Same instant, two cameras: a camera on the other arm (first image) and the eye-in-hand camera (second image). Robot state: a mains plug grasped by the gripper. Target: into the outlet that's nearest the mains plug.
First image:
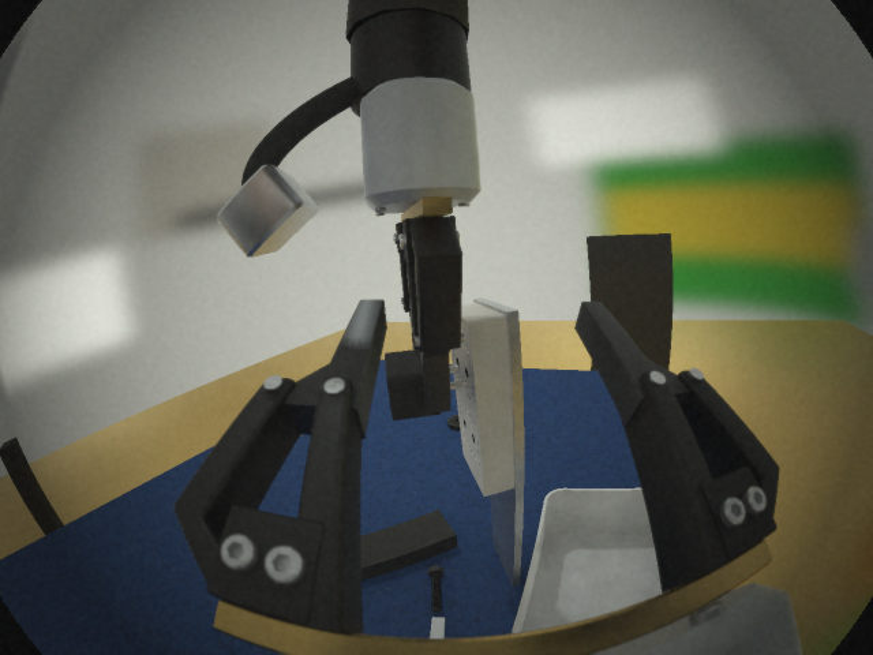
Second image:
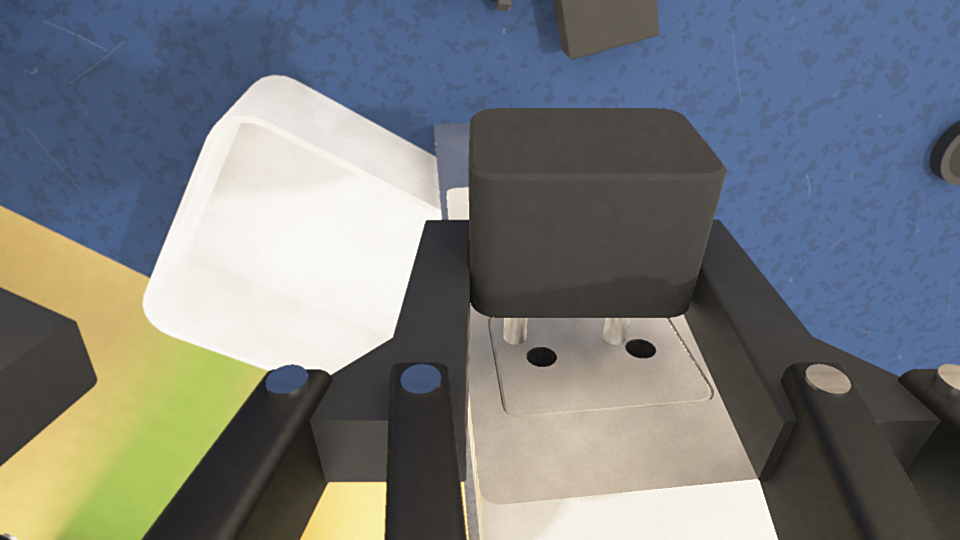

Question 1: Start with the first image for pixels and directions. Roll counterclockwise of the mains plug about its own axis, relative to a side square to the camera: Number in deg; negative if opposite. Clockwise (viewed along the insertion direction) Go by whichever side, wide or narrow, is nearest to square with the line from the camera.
-27
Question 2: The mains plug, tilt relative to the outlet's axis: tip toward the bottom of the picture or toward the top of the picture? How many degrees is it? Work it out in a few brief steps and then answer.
Tip at (462, 375)
30 mm back along its center line: (408, 383)
If it were straight, that would be at (408, 386)
The difference has a component of 3.3 px toward the top of the picture
At about 1.87 px/mm, that's 3.3 / 1.87 = 1.8 mm
Its back end leans asin(1.8 / 30) = 3° that way, so its tip points toward the bottom of the picture
Answer: Down, 3°
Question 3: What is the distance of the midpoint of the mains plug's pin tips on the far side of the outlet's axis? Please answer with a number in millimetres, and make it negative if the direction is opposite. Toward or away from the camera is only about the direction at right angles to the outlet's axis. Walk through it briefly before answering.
The first image: tip at (462, 375), outlet at (461, 367)
The second image: tip at (564, 338), outlet at (591, 352)
Let g be the gap along the axis, d the offset away from the first image's camera, and s the offset downward in the first image
s ≈ 4.7 mm
In the first image it looks 0.5 mm out along the axis: 0.98 g + 0.21 d = 0.5
In the second image it looks -5.3 mm across the axis (right is positive): 0.76 d - 0.65 s = -5.3
Solving: g = 1.1 mm, d = -3.0 mm
Answer: -3.0
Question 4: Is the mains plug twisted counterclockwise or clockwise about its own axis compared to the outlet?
Clockwise
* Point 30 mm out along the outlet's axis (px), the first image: (408, 377)
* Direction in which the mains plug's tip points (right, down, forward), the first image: [0.98, -0.11, 0.15]
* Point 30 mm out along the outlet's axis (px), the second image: (606, 209)
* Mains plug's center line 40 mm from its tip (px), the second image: (587, 141)
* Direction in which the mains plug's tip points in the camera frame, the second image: [0.00, 0.81, 0.58]
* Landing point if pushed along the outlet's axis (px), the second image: (564, 343)
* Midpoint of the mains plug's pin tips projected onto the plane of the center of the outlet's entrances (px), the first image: (464, 375)
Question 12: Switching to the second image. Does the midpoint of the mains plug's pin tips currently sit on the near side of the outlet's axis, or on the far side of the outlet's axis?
Far side
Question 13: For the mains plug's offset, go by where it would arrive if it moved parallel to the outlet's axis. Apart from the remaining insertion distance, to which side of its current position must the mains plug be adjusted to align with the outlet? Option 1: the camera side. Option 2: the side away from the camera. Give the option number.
1
